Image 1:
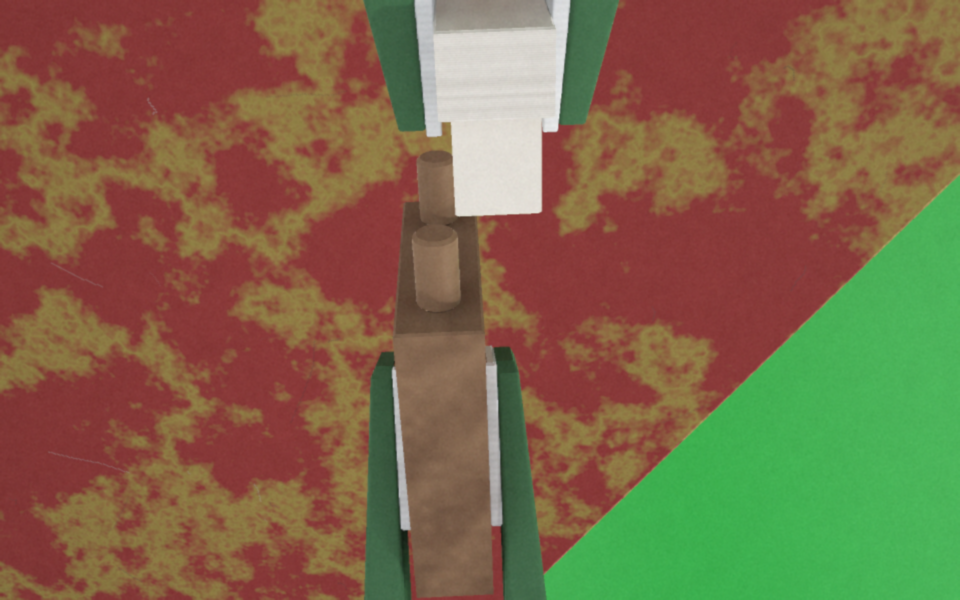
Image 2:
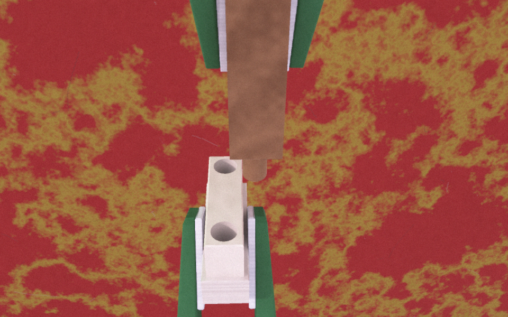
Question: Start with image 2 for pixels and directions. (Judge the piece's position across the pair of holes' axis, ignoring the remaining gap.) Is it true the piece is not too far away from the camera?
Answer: No
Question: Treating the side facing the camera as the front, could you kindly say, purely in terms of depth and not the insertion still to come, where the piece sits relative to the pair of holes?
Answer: Behind it
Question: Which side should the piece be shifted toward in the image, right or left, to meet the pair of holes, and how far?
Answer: Left, 9 mm
